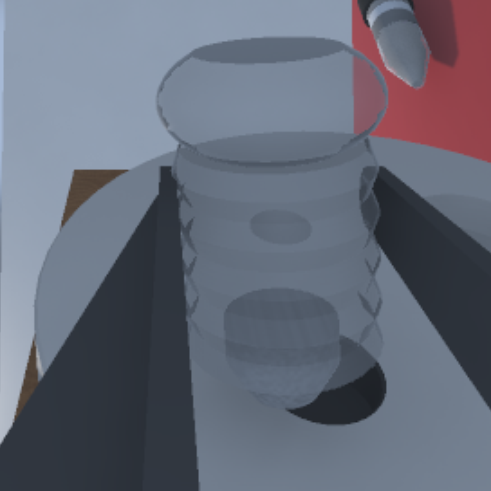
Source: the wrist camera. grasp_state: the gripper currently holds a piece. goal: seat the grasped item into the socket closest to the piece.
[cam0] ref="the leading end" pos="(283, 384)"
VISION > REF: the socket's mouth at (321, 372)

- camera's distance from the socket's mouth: 15.1 cm
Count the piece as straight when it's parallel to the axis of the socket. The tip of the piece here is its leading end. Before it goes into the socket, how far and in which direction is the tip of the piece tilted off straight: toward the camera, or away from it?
9° toward the camera
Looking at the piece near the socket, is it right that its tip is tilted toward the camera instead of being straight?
Yes
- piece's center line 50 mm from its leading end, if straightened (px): (302, 141)
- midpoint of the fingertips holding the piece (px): (267, 187)
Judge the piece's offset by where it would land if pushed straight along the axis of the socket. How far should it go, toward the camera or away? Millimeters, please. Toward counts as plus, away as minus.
-7.5 mm
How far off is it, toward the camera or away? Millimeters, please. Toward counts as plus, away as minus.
+7.5 mm
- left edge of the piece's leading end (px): (248, 381)
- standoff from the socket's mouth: 2.6 mm
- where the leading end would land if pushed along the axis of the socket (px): (282, 396)
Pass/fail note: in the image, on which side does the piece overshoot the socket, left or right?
Left
